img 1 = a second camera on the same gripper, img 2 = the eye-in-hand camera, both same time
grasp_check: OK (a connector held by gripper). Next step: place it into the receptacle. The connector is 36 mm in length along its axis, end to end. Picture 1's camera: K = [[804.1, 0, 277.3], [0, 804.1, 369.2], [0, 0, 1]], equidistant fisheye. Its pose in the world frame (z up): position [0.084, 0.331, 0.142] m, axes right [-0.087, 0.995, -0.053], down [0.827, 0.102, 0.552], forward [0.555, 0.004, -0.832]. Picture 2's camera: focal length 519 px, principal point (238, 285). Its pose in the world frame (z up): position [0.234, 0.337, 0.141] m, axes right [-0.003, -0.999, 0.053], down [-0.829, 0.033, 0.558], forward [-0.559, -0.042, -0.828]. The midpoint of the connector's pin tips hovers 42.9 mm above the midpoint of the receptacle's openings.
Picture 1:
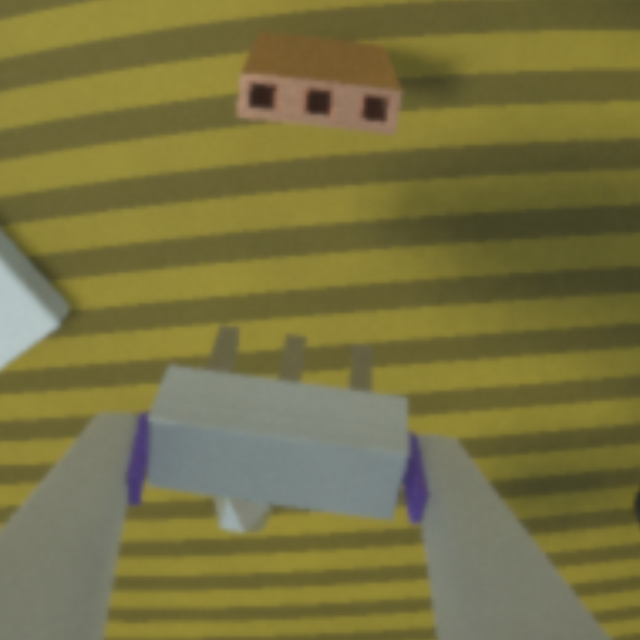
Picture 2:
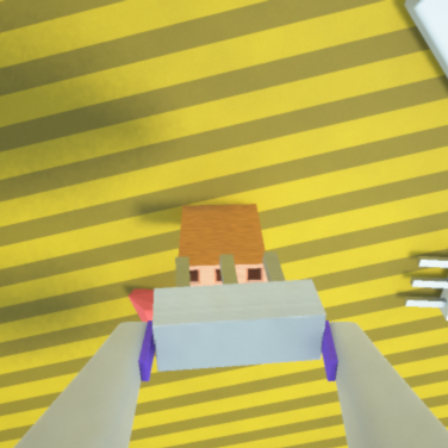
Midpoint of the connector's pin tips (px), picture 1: (295, 343)
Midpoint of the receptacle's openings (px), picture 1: (319, 103)
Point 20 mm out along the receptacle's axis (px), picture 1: (318, 130)
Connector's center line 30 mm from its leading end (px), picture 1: (277, 448)
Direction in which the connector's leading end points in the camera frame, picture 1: [0.11, -0.55, 0.83]
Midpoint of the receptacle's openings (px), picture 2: (223, 276)
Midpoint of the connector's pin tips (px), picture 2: (226, 260)
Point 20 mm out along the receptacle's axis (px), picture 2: (224, 307)
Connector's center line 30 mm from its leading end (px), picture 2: (237, 328)
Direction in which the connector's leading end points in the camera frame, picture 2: [-0.11, -0.56, 0.82]
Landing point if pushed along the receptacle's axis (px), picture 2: (222, 195)
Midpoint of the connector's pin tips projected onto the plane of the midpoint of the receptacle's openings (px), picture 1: (301, 244)

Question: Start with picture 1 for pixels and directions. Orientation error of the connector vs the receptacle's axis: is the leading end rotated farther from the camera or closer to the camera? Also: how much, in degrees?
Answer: 0°

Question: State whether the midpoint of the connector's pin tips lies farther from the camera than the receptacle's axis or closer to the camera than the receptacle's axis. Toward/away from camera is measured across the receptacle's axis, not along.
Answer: Farther

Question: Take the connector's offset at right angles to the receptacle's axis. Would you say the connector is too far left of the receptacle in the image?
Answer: Yes
